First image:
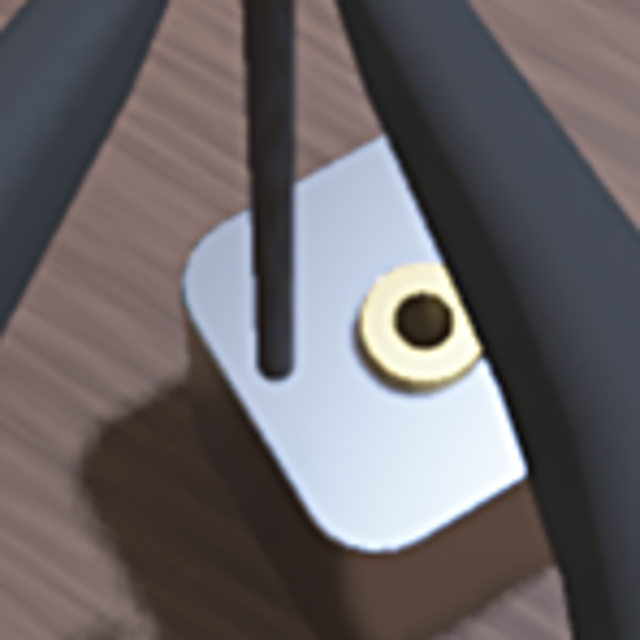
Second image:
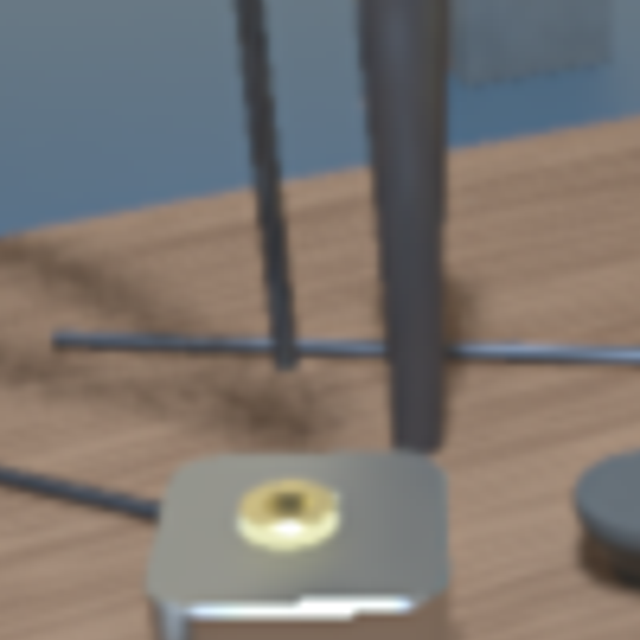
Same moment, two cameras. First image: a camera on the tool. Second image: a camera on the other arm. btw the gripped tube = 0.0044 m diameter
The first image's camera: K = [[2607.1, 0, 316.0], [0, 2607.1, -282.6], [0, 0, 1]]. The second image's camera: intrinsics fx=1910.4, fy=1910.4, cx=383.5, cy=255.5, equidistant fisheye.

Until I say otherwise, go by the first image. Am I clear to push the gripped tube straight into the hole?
Not yet. Swing the gripped tube's top 3° away from the camera, pivoting on its tip. Move the gripped tube 16.1 mm right and 11.2 mm away from the camera. Then slide it straight in.
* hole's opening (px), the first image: (424, 321)
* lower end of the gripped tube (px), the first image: (275, 363)
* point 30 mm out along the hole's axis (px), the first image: (434, 204)
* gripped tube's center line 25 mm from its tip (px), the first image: (274, 275)
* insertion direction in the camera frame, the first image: [0.00, 0.59, 0.81]
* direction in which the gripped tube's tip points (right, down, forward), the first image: [-0.01, 0.55, 0.83]
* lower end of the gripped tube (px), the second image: (287, 365)
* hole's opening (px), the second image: (287, 503)
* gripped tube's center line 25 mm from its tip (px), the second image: (270, 213)
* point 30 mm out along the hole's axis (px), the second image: (275, 319)
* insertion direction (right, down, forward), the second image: [0.04, 0.93, 0.38]
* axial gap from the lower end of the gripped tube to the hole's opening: 13.4 mm
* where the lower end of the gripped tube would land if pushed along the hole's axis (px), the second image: (292, 442)
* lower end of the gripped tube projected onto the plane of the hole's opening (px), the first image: (277, 410)
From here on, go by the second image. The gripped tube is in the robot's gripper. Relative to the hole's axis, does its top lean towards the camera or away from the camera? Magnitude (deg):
1° away
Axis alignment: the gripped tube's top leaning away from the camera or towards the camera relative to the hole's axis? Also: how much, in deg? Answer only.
1° away
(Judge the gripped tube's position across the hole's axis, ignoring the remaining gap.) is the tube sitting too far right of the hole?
yes
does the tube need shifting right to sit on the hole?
no
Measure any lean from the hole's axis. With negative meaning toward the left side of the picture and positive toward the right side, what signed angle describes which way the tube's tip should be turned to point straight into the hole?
-2°
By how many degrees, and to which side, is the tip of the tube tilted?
2° to the right
